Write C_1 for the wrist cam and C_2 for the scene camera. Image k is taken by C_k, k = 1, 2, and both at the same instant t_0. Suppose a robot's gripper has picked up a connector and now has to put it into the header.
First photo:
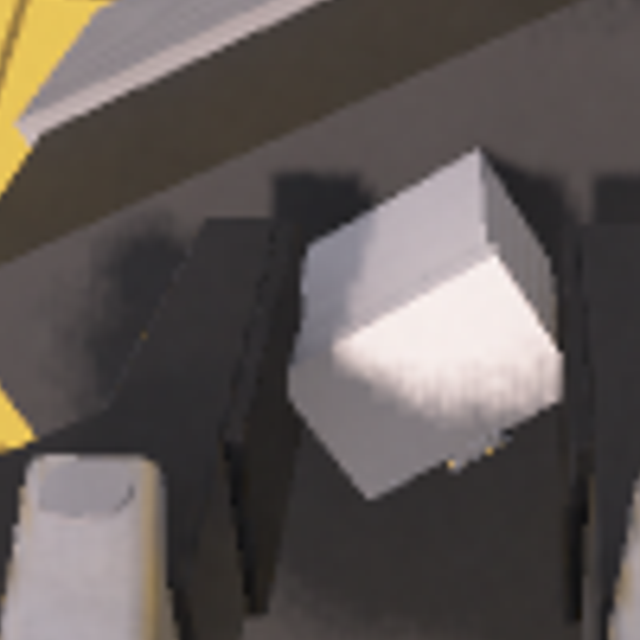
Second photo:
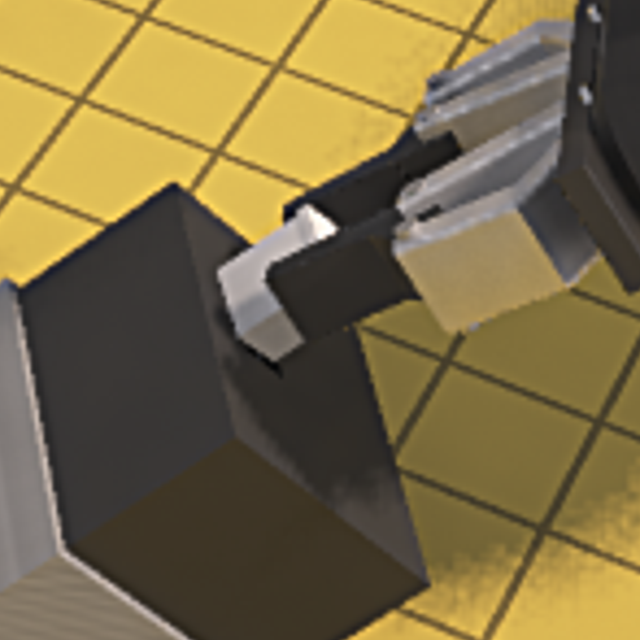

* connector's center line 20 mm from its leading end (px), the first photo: [429, 375]
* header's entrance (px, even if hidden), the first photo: [432, 290]
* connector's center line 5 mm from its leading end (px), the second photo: [265, 301]
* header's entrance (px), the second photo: [255, 330]
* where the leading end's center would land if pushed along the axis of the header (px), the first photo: [429, 252]

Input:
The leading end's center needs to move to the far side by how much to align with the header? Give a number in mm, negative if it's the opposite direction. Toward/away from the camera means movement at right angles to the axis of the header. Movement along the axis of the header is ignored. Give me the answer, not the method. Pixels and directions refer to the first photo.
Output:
3.3

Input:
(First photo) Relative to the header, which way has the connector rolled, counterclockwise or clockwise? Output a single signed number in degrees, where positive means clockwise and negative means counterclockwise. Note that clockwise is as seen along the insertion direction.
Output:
-6

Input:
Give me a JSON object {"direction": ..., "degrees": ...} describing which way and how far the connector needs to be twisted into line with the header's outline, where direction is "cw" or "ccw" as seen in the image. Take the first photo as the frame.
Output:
{"direction": "cw", "degrees": 6}
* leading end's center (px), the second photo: [244, 316]
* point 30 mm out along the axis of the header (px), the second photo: [387, 241]

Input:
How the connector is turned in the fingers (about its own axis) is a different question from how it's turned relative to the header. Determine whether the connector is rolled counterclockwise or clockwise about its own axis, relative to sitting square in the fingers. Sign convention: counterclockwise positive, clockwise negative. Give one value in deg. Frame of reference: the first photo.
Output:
31
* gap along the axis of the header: 0.2 mm
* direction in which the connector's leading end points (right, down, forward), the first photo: [-0.05, -0.53, 0.85]
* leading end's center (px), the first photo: [429, 252]
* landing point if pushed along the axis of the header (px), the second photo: [243, 317]
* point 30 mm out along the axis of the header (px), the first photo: [432, 497]
